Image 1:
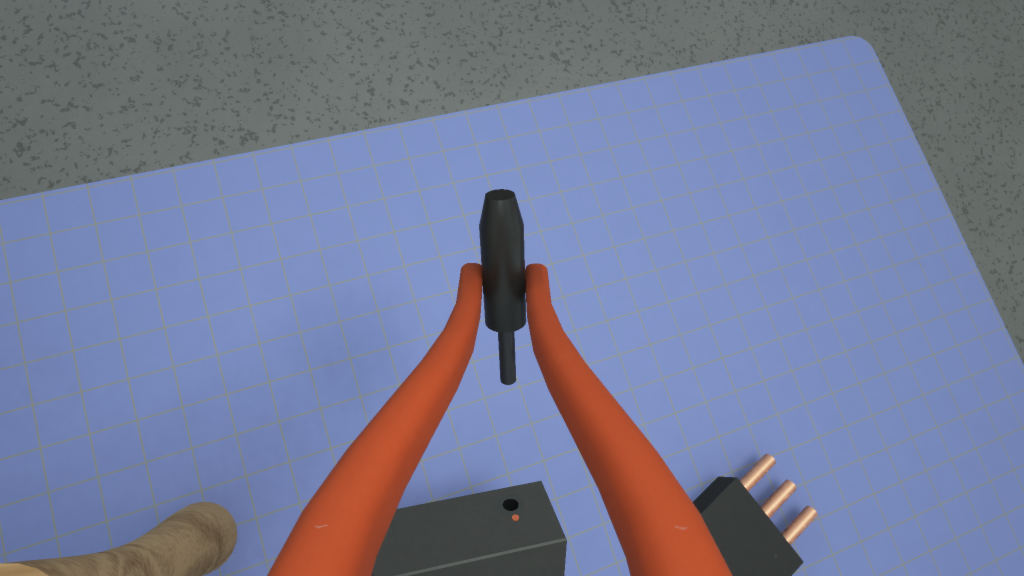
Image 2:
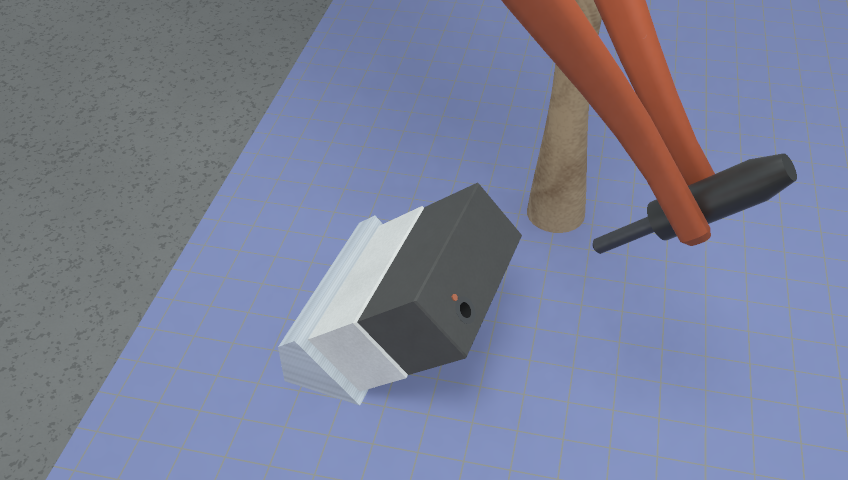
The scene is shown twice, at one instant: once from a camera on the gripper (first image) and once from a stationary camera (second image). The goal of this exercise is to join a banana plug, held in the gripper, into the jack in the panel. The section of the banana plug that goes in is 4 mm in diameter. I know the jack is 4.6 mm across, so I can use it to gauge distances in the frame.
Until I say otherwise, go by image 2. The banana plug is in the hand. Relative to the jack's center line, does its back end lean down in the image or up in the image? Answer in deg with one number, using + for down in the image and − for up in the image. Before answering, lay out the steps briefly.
Tip at (595, 247)
30 mm back along its center line: (705, 202)
If it were straight, that would be at (705, 208)
The difference has a component of 5.9 px up in the image
At about 4.47 px/mm, that's 5.9 / 4.47 = 1.3 mm
Its back end leans asin(1.3 / 30) = 2° that way, so its tip points down in the image
Answer: -2

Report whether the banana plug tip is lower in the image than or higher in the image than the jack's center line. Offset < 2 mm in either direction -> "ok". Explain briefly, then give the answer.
Tip at (595, 247), jack at (465, 310)
Gap along the axis ≈ 46.7 mm
Pushed straight in, it lands at (459, 295)
Its miss has a component of 15.6 px up in the image
Scale that way ≈ 3.58 px/mm
Offset = 15.6 / 3.58 = 4.4 mm
Answer: higher

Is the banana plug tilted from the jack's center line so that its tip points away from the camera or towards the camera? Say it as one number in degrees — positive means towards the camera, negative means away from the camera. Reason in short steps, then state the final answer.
If it were straight, the banana plug would be seen about 58° from end-on
It's seen about 60° from end-on
Its back end leans 60 - 58 = 2° away from the camera, so its tip points towards the camera
Answer: 2
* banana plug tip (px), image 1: (508, 381)
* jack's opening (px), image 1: (510, 504)
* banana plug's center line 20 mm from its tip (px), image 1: (505, 314)
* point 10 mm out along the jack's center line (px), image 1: (511, 479)
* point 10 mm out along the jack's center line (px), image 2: (491, 301)
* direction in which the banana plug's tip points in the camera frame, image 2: [-0.70, 0.34, 0.63]
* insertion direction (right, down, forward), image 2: [-0.69, 0.30, 0.66]
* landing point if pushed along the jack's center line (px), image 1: (506, 516)

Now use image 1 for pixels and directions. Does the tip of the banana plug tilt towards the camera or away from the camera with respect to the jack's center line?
away

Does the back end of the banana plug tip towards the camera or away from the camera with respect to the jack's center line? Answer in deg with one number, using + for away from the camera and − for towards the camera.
-2
